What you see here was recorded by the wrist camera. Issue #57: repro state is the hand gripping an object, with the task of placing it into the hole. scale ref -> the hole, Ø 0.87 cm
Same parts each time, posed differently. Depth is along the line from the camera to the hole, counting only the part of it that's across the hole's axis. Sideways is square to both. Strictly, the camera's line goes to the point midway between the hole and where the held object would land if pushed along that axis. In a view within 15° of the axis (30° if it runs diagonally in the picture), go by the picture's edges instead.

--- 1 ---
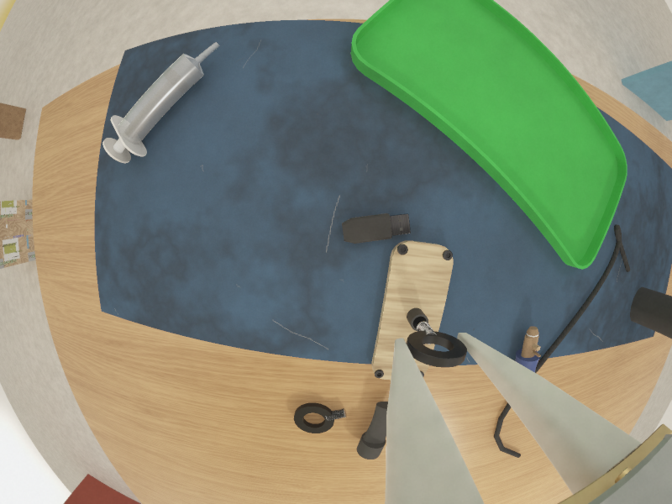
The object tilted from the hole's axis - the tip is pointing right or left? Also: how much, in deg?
0°
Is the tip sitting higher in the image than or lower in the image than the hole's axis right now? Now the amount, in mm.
0.0 mm
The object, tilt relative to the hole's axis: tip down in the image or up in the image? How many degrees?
0°
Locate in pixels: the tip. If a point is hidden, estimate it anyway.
(422, 327)
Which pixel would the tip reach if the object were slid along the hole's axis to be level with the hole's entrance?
(419, 322)

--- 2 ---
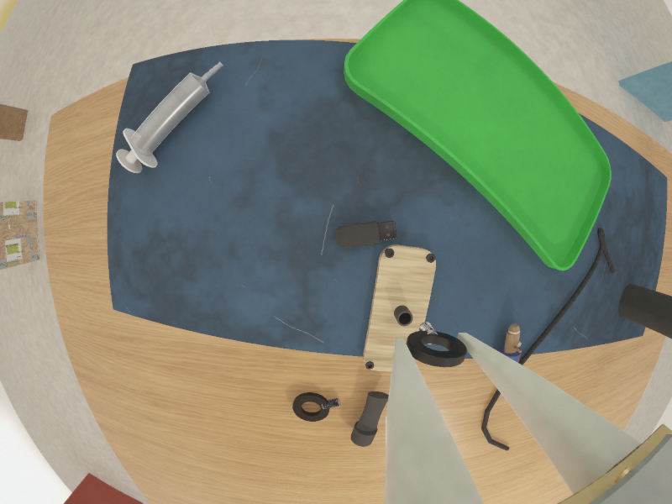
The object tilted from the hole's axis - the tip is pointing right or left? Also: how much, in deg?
Right, 3°
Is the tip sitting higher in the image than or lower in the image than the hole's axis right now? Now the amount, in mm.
Higher, 5.1 mm
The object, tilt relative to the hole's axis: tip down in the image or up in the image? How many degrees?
Down, 1°
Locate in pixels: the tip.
(425, 327)
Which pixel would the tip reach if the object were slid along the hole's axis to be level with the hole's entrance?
(413, 311)

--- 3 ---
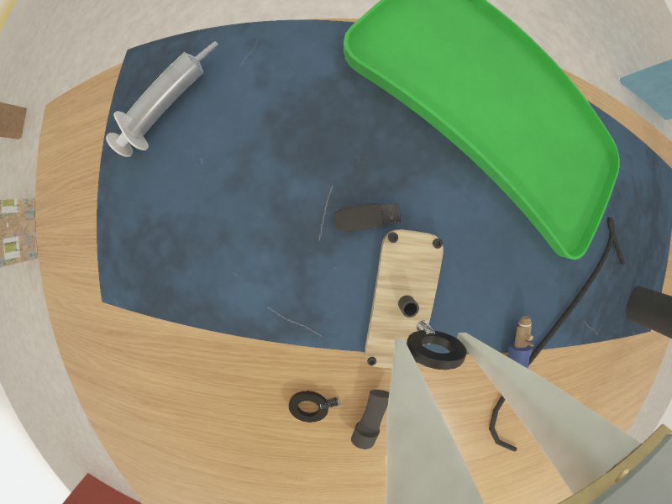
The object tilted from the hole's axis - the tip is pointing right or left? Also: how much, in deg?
Left, 2°
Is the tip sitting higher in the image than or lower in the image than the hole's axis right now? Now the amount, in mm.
Lower, 5.5 mm
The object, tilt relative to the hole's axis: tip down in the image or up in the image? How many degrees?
Up, 4°
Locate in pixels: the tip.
(421, 325)
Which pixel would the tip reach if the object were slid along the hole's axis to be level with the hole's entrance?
(416, 317)

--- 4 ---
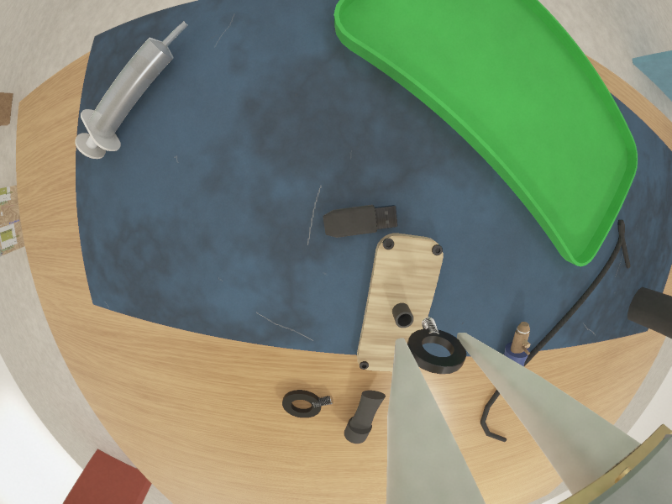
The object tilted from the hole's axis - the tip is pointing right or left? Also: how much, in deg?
Right, 6°
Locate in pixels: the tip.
(428, 322)
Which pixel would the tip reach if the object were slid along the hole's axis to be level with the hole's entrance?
(425, 318)

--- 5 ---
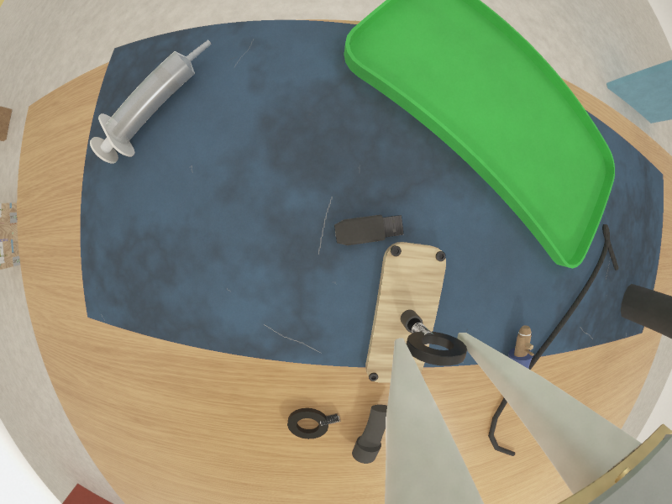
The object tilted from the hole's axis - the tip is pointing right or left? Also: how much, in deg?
Left, 4°
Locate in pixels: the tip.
(417, 328)
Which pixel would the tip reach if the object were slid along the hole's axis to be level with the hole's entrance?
(414, 324)

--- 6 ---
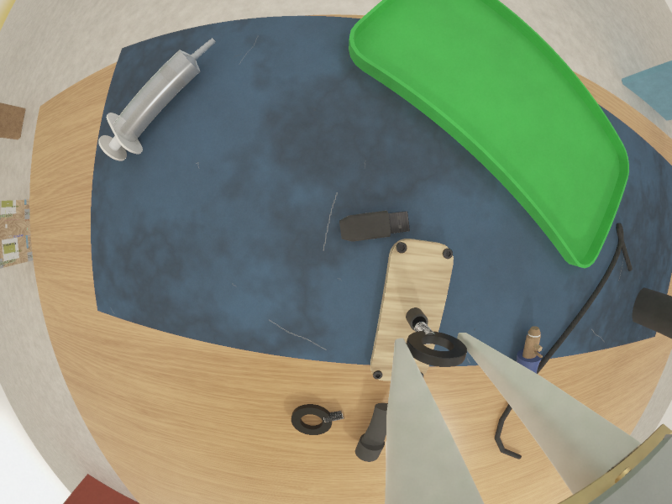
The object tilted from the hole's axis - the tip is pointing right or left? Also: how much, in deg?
Left, 3°
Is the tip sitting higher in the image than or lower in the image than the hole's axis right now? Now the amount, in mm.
Lower, 1.7 mm
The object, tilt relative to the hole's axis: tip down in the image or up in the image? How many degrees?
0°
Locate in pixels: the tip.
(420, 327)
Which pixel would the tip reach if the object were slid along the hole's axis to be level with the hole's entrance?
(419, 325)

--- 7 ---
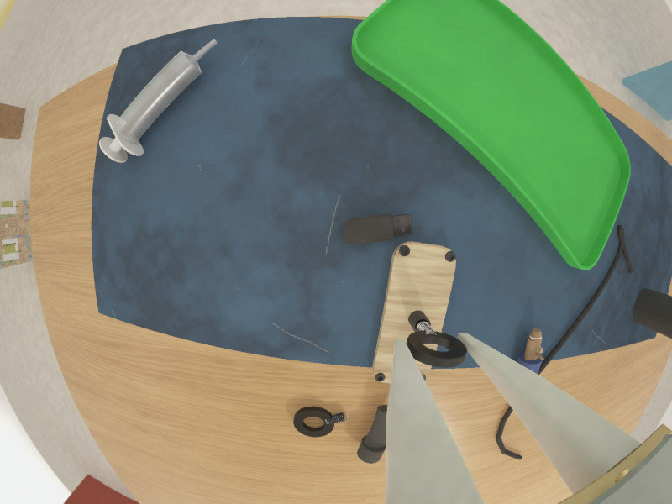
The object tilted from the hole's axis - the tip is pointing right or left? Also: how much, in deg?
0°
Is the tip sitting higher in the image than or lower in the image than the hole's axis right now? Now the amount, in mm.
Higher, 0.2 mm
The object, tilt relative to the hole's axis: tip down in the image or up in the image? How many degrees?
0°
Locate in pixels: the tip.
(422, 327)
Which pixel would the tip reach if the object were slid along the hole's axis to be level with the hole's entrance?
(421, 325)

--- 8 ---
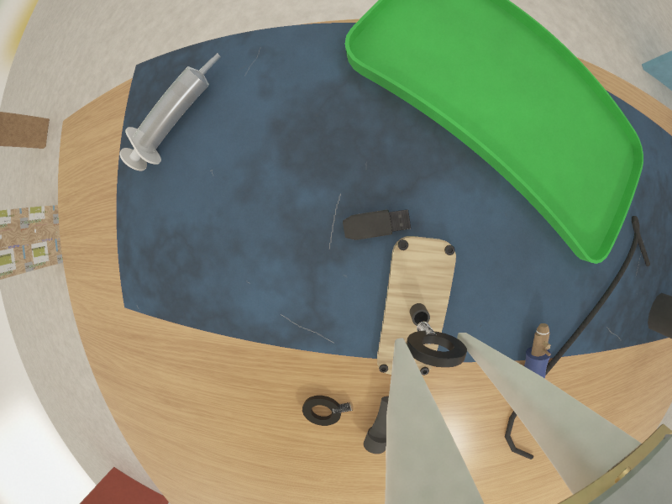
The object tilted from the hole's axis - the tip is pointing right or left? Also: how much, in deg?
Left, 6°
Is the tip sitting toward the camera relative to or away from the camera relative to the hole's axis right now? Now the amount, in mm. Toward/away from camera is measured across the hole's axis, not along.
Away, 2.3 mm
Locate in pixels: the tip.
(422, 327)
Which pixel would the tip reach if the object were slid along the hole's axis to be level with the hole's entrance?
(420, 322)
